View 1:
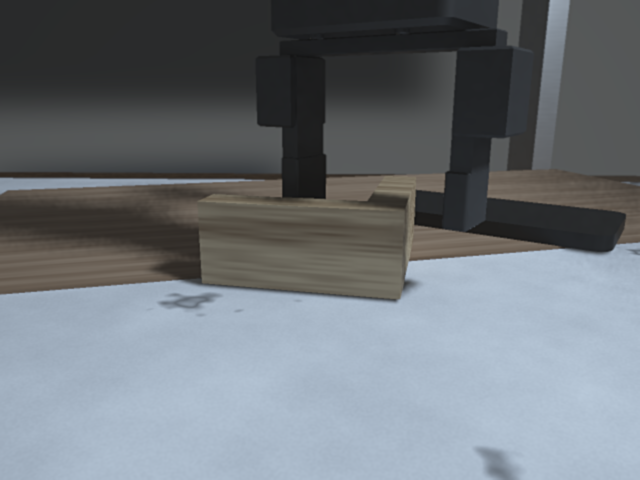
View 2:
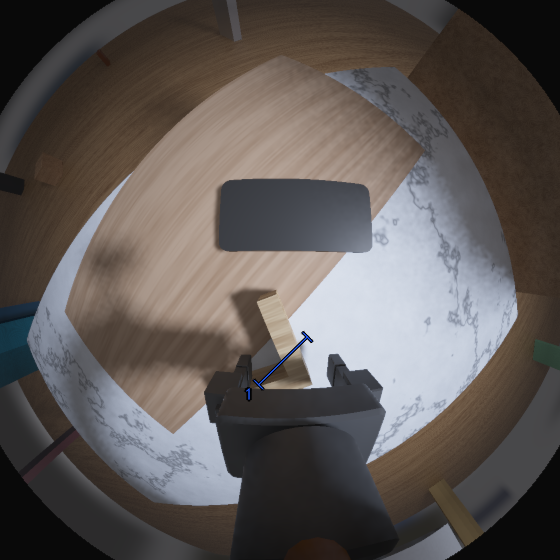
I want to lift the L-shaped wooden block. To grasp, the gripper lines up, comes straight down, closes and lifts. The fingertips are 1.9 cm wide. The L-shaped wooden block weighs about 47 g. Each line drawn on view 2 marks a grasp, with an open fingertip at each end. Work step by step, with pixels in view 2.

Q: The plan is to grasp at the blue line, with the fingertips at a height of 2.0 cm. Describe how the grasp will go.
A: Open fingertips: (258, 384) and (307, 337)
Way in: a finger hits the L-shaped wooden block at (242, 390).
Answer: A finger hits the L-shaped wooden block on the way in.
